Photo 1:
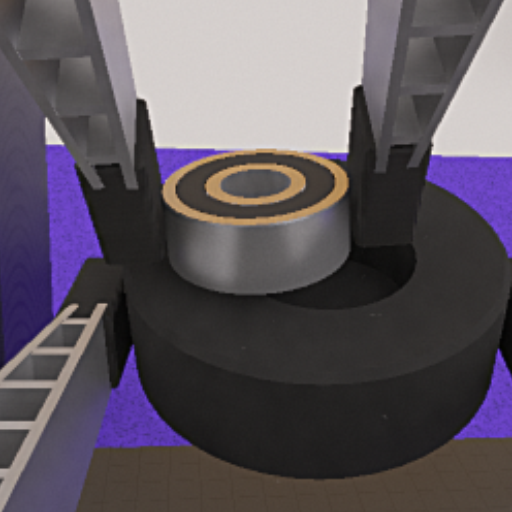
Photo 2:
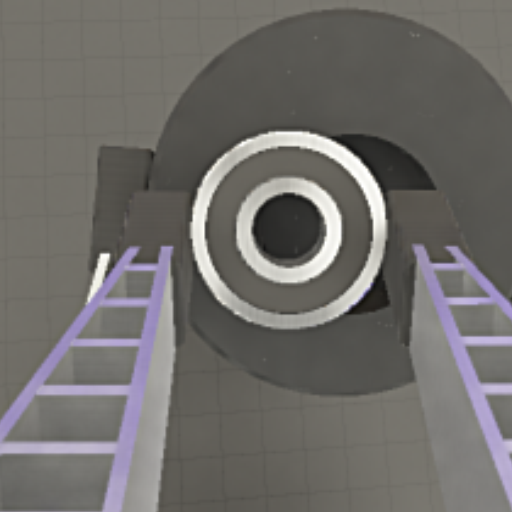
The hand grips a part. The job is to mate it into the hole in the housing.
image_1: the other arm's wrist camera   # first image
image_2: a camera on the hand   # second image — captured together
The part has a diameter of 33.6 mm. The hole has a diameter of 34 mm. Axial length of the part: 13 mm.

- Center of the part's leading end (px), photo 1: (259, 246)
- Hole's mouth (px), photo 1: (325, 253)
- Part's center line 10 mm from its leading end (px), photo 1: (256, 197)
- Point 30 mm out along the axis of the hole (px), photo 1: (330, 104)
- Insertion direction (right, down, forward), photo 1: [0.00, 0.83, 0.56]
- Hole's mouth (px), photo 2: (352, 225)
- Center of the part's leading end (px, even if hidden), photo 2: (286, 225)
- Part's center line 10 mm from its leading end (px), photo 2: (288, 229)
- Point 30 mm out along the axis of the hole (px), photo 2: (378, 257)
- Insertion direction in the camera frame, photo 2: [-0.03, -0.10, 0.99]
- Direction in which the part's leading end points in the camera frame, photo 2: [0.00, 0.00, 1.00]
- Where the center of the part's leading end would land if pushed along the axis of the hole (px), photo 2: (285, 223)
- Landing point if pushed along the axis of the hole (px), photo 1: (259, 255)

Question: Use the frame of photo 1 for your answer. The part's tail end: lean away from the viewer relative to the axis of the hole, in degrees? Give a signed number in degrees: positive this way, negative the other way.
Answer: 6
